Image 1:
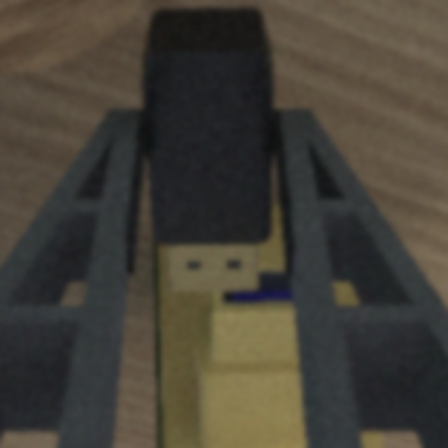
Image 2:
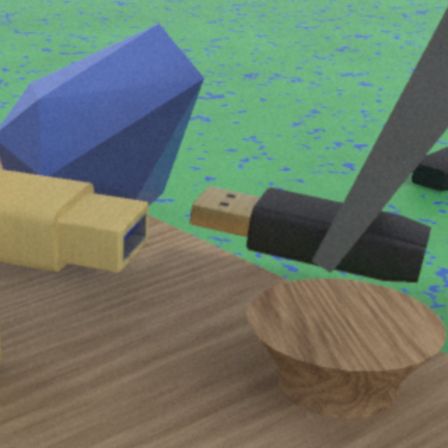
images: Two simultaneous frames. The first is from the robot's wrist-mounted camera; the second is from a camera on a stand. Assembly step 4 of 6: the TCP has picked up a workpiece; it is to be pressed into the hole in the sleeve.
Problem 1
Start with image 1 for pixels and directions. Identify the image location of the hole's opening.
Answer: (266, 287)
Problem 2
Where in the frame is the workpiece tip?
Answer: (214, 278)
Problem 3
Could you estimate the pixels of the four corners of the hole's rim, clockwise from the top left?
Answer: (222, 274), (308, 271), (311, 300), (224, 303)
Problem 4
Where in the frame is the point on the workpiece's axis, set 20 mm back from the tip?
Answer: (211, 178)
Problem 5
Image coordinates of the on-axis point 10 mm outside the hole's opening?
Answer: (268, 246)
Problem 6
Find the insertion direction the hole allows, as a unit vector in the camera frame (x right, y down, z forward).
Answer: [0.01, 0.65, 0.76]
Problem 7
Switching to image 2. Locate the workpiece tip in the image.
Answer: (198, 204)
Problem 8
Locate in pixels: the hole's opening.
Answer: (134, 236)
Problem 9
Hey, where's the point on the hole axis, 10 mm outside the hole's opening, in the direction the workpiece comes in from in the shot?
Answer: (182, 244)
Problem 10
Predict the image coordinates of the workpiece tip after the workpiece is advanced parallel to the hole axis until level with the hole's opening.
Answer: (148, 197)
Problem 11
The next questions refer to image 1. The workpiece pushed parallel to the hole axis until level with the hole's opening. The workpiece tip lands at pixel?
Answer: (214, 321)
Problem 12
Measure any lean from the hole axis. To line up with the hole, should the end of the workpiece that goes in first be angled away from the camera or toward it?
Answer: away
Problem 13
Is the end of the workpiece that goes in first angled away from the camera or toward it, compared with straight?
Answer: toward
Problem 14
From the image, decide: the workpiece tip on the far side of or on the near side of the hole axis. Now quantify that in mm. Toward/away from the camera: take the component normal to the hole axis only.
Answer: 6.1 mm to the near side
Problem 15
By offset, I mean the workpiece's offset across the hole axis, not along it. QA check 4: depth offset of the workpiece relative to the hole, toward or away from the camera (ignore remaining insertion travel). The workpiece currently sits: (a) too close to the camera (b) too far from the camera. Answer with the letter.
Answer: a
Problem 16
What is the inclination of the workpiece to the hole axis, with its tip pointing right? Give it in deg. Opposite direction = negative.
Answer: 1
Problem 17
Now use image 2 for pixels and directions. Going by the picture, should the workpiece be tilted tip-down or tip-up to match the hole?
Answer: tip-down
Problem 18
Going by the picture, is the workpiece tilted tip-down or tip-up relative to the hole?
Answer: tip-up
